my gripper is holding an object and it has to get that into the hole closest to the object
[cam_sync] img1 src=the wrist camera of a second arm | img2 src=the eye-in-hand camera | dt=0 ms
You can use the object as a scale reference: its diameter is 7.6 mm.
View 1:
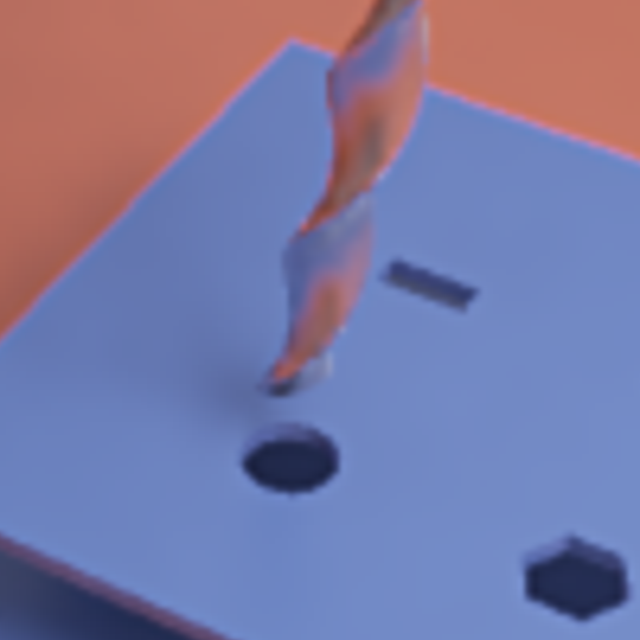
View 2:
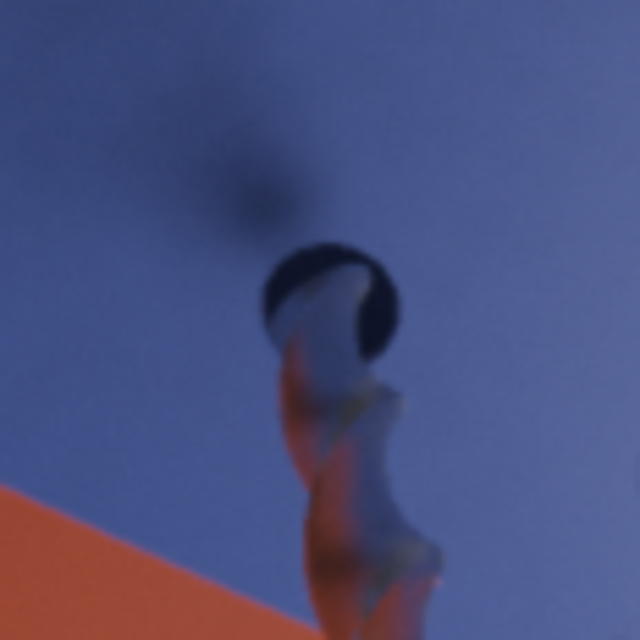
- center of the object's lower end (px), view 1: (293, 378)
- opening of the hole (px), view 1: (290, 458)
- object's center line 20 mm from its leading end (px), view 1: (338, 216)
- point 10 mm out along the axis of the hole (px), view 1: (296, 377)
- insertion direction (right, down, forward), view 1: [-0.01, 0.64, 0.77]
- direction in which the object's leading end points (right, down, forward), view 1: [-0.14, 0.56, 0.82]
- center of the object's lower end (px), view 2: (320, 302)
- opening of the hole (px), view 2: (330, 309)
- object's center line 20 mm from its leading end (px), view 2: (349, 442)
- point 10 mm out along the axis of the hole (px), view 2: (322, 362)
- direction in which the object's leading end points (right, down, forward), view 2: [-0.17, -0.33, 0.93]
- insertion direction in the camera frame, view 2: [-0.04, -0.25, 0.97]
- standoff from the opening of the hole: 7.1 mm
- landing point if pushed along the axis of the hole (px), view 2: (326, 267)
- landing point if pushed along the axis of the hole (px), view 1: (289, 435)

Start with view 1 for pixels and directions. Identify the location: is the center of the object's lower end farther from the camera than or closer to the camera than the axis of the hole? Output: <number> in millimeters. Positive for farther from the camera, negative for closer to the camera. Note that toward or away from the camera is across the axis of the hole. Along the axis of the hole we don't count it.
3.0

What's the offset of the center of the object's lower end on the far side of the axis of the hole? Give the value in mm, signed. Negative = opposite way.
3.0

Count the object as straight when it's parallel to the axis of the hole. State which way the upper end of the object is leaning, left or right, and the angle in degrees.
Right, 8 degrees

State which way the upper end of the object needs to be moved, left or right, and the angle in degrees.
Left, 8 degrees

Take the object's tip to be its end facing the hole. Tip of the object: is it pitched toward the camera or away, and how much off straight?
Away, 5°

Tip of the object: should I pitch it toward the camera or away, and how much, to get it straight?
Toward, 5°
